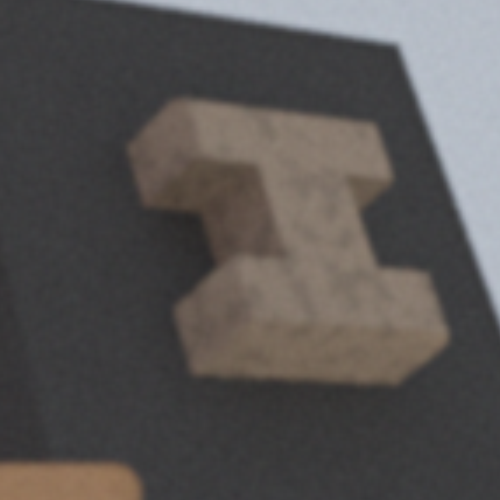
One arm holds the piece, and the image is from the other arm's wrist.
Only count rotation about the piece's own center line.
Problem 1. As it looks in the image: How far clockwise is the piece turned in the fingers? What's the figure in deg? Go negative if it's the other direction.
-27.4
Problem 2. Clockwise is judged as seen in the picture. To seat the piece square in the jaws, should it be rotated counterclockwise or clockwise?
Clockwise
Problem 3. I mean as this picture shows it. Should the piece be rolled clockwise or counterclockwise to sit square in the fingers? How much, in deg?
27.4° clockwise
